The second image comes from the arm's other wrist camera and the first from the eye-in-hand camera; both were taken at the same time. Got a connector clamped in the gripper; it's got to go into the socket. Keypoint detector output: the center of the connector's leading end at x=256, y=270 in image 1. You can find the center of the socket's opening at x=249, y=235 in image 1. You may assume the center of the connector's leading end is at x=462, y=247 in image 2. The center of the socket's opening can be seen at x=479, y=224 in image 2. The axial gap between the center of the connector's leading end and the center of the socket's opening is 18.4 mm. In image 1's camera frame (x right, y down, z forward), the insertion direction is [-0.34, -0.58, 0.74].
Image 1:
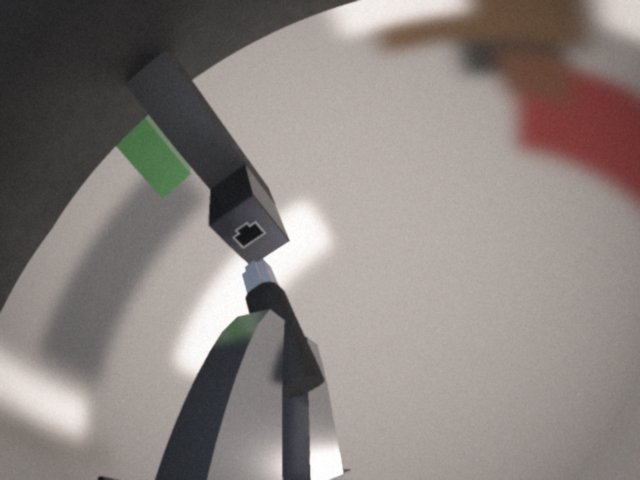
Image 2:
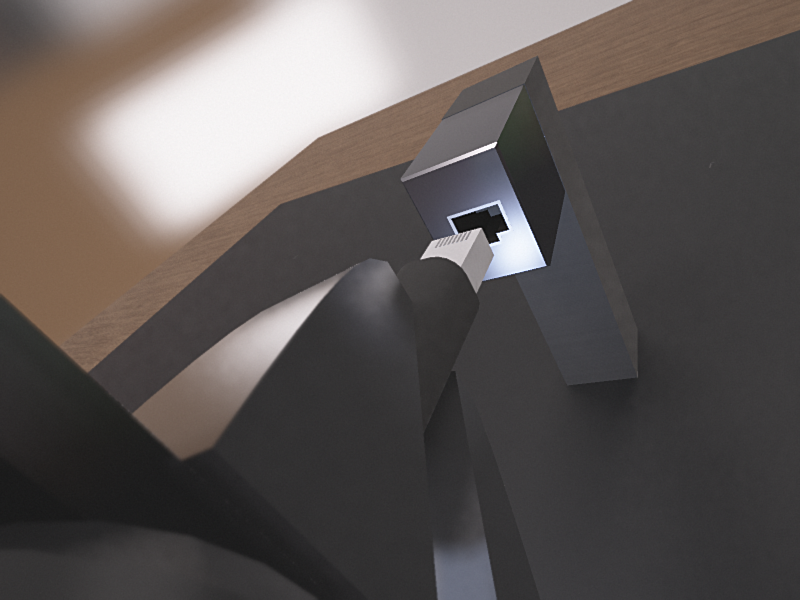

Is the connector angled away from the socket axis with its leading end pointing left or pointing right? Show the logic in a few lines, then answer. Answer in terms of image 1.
Leading end at x=256, y=270
50 mm back along its center line: x=296, y=376
If it were straight, that would be at x=286, y=379
The difference has a component of 10.2 px right
At about 3.29 px/mm, that's 10.2 / 3.29 = 3.1 mm
Its back end leans asin(3.1 / 50) = 4° that way, so its leading end points left
=> left
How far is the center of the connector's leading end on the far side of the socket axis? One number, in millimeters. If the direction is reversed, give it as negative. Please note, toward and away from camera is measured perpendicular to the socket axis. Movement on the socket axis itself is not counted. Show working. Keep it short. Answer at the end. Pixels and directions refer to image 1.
Image 1: leading end at x=256, y=270, socket at x=249, y=235
Image 2: leading end at x=462, y=247, socket at x=479, y=224
Let g be the gap along the axis, d the offset away from image 1's camera, and s the offset to the right in image 1
s ≈ -0.2 mm
In image 1 it looks 15.0 mm out along the axis: 0.58 g + 0.81 d = 15.0
In image 2 it looks 5.6 mm out along the axis: 0.54 g - 0.8 d + 0.25 s = 5.6
Solving: g = 18.4 mm, d = 5.4 mm
=> 5.4
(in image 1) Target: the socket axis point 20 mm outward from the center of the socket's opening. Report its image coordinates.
x=255, y=263
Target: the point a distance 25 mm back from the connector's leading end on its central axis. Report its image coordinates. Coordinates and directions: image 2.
x=420, y=324
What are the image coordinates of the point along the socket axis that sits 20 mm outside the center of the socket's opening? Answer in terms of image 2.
x=459, y=272
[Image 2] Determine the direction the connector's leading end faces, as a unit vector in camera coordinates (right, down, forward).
[0.38, -0.60, 0.71]
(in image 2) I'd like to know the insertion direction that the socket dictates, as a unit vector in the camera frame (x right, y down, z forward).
[0.32, -0.61, 0.72]
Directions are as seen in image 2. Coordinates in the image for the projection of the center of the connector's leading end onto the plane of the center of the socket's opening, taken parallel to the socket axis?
x=481, y=204
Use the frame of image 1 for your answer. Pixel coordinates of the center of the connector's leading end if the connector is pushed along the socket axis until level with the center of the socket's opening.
x=250, y=244
